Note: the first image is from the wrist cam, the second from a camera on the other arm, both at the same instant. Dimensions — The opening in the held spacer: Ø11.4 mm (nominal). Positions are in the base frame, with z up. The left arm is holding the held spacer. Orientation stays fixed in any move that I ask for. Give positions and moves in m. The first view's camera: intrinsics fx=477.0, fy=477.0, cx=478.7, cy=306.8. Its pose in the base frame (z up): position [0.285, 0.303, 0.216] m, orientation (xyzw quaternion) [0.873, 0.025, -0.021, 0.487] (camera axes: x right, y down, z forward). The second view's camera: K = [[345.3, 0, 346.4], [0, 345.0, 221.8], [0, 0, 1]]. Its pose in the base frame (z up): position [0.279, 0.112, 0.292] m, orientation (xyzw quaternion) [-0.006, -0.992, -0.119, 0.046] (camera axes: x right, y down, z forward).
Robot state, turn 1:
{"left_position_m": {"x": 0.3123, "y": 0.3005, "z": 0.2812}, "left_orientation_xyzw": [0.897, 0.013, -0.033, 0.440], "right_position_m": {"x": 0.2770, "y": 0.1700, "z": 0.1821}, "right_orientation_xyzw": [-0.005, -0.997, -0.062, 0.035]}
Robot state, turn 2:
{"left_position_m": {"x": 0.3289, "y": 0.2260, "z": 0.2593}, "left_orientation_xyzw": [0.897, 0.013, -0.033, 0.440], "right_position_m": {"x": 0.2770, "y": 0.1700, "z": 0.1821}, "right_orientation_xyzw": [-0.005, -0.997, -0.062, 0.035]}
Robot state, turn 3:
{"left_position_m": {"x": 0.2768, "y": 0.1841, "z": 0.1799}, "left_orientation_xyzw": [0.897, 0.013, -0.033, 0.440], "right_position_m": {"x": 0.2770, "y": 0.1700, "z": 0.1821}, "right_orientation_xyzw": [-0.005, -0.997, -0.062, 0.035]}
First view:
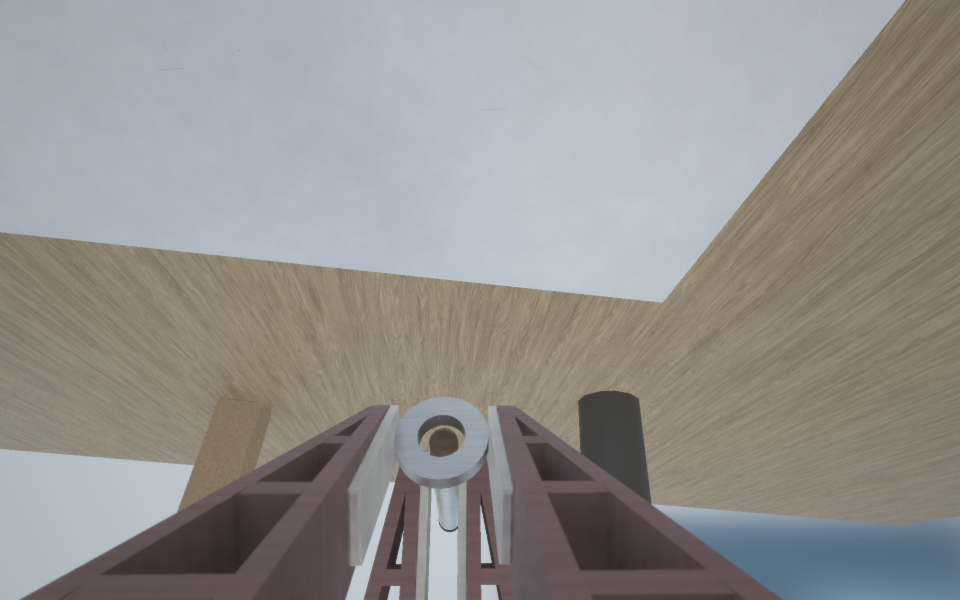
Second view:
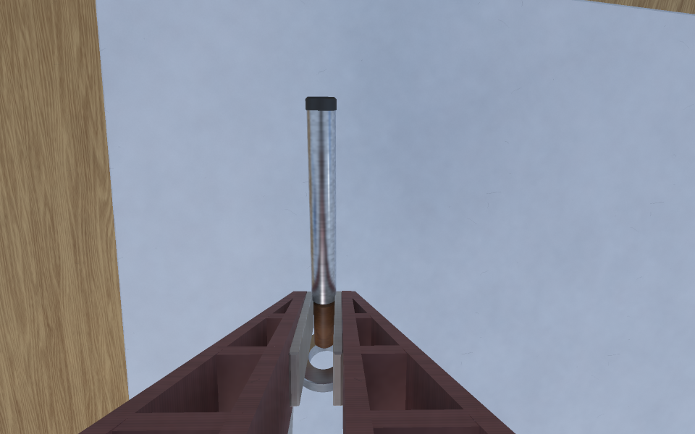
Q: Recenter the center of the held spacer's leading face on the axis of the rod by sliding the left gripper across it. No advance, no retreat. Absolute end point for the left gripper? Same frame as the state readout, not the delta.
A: {"x": 0.2766, "y": 0.1839, "z": 0.1775}
